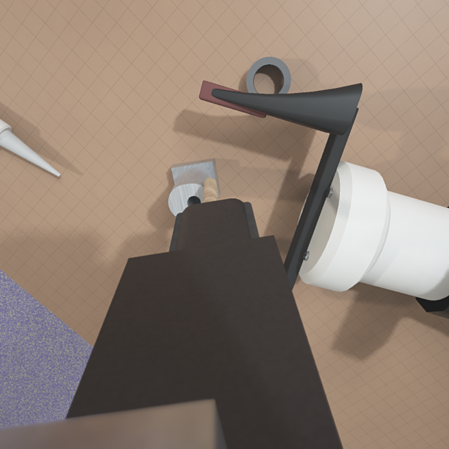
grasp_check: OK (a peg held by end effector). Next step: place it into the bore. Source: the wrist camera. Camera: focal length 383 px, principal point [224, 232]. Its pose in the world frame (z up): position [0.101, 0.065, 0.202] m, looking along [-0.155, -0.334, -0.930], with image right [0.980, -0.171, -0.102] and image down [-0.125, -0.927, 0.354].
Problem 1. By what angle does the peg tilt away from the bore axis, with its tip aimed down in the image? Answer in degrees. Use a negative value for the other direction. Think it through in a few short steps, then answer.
Tip at [210, 183]
20 mm back along its center line: [210, 198]
If it were straight, that would be at [209, 193]
The difference has a component of 5.0 px down in the image
At about 2.28 px/mm, that's 5.0 / 2.28 = 2.2 mm
Its back end leans asin(2.2 / 20) = 6° that way, so its tip points up in the image
Answer: -6
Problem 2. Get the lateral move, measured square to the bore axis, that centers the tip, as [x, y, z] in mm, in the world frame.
[-10.0, -8.8, 1.1]
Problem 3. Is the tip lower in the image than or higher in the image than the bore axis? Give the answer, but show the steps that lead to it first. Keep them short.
Tip at [210, 183], bore at [194, 202]
Gap along the axis ≈ 4.0 mm
Pushed straight in, it lands at [210, 181]
Its miss has a component of 20.7 px up in the image
Scale that way ≈ 2.0 px/mm
Offset = 20.7 / 2.0 = 10.4 mm
Answer: higher
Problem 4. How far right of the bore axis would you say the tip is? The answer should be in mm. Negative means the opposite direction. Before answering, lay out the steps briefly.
Tip at [210, 183], bore at [194, 202]
Gap along the axis ≈ 4.0 mm
Pushed straight in, it lands at [210, 181]
Its miss has a component of 17.2 px right
Scale that way ≈ 2.05 px/mm
Offset = 17.2 / 2.05 = 8.4 mm
Answer: 8.4
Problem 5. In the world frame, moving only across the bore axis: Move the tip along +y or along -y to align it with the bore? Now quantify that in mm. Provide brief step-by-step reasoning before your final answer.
Move right ≈ -8.4 mm, along [0.98, -0.17, -0.11]
Move down in the image ≈ 10.4 mm, along [-0.17, -0.99, 0.02]
y: -8.4 × -0.17 + 10.4 × -0.99 = -8.9 mm
Answer: 8.9 mm -y
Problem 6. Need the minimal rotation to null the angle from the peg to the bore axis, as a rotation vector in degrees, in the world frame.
[-6, 0, 1]
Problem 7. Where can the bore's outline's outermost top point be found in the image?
[193, 195]
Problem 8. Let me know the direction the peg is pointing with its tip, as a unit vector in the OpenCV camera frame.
[-0.03, -0.44, 0.90]
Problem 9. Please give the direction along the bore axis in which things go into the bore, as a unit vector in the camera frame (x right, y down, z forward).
[-0.01, -0.34, 0.94]
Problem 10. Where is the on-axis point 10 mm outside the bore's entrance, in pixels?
[192, 208]
